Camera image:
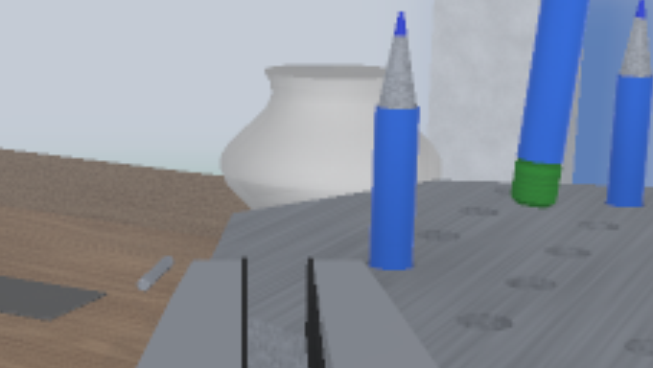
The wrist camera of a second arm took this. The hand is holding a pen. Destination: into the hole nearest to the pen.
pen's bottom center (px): (532, 203)
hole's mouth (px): (530, 283)
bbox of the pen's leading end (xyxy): [514, 199, 550, 207]
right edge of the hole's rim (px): (556, 285)
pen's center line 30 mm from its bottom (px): (557, 48)
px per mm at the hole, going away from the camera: 1.3
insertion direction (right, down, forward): [-0.01, 0.97, 0.24]
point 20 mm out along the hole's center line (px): (537, 181)
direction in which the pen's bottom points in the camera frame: [-0.10, 0.96, 0.25]
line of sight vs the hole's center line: 75°
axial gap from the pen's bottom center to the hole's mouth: 15 mm
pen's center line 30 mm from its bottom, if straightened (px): (543, 47)
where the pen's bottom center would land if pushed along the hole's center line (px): (527, 276)
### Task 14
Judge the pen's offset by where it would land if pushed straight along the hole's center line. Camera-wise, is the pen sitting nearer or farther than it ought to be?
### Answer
farther
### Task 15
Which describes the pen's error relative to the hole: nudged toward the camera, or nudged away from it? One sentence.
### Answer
It's nudged away from the camera.
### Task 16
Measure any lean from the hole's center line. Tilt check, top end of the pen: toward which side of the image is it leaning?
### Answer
Right
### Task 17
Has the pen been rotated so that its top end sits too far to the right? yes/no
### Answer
yes
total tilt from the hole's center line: 5°
